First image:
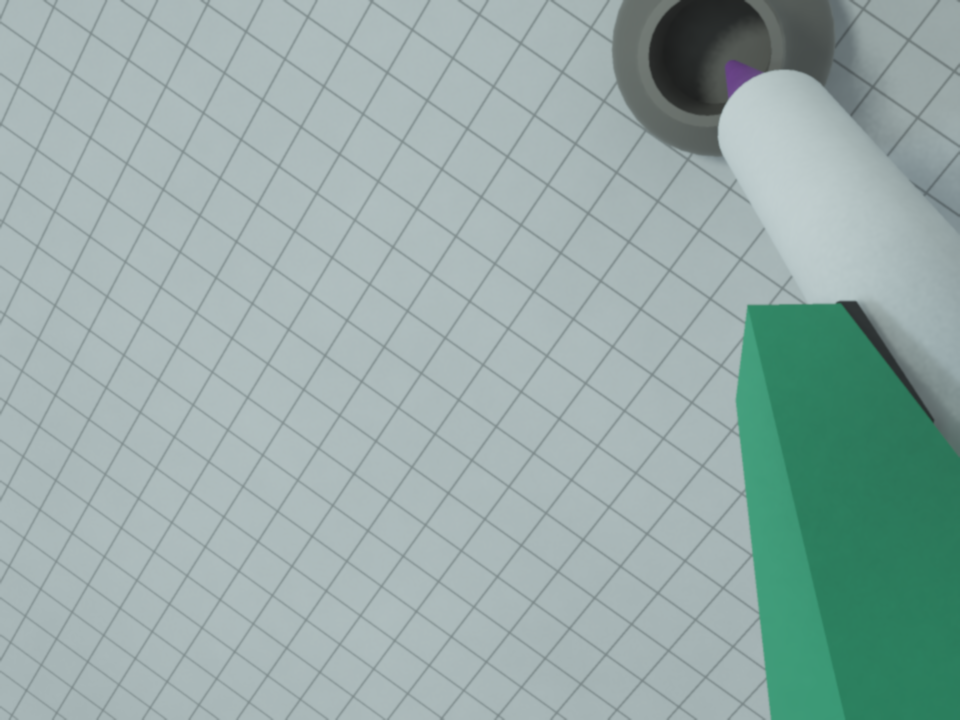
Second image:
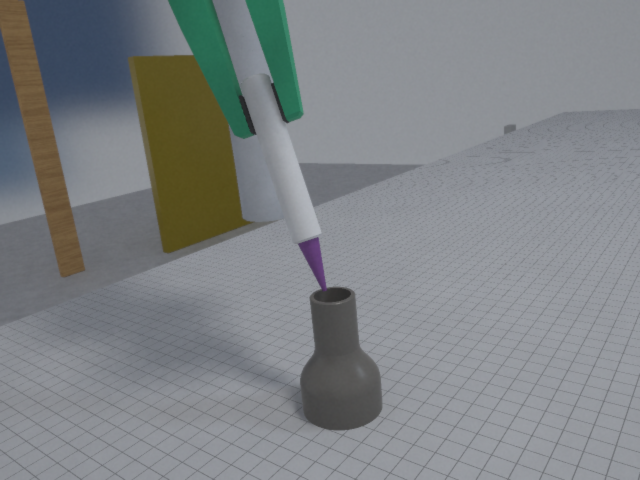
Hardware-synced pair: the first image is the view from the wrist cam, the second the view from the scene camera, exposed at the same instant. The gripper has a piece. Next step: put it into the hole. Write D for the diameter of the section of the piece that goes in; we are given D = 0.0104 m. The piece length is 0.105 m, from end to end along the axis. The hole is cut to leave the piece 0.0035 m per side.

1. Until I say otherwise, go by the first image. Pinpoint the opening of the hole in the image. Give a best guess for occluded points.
(709, 54)
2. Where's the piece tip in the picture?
(732, 67)
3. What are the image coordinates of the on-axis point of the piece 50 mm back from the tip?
(830, 201)
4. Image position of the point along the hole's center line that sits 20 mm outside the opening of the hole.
(701, 59)
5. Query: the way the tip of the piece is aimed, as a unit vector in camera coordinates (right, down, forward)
[-0.01, -0.50, 0.86]
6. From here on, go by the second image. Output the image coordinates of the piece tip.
(324, 290)
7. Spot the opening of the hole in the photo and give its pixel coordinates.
(332, 294)
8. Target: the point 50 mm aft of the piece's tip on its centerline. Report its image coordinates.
(291, 189)
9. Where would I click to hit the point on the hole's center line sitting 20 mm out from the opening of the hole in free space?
(328, 254)
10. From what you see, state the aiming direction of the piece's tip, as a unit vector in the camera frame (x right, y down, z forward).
[0.32, 0.95, 0.01]
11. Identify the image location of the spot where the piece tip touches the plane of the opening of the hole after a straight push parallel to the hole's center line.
(325, 293)
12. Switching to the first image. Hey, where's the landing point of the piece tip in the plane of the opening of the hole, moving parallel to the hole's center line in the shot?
(732, 66)
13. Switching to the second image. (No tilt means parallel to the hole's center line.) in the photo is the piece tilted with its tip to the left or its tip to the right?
right
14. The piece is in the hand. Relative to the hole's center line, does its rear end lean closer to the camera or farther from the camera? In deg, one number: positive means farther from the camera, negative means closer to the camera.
15
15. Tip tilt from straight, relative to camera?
15° toward the camera.
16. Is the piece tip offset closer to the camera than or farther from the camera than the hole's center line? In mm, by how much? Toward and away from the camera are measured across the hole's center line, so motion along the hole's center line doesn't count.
Farther, 2.0 mm
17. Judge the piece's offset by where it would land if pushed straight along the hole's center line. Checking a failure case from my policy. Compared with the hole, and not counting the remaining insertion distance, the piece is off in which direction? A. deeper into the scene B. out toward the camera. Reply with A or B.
A
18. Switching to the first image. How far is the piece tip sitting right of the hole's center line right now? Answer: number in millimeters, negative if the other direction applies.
3.4
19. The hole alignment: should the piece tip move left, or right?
Left
